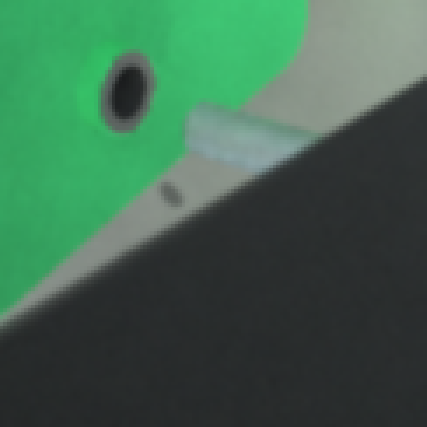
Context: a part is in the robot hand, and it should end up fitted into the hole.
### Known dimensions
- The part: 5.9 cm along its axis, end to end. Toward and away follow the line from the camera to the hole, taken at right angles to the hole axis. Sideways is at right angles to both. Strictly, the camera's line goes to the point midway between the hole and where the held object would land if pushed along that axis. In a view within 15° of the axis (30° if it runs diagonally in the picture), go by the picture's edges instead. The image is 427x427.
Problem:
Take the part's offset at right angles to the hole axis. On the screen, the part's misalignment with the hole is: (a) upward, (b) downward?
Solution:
(b) downward
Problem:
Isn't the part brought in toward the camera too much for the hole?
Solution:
Yes
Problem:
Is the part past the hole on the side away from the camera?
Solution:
No
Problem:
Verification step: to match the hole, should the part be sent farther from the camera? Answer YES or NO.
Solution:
YES
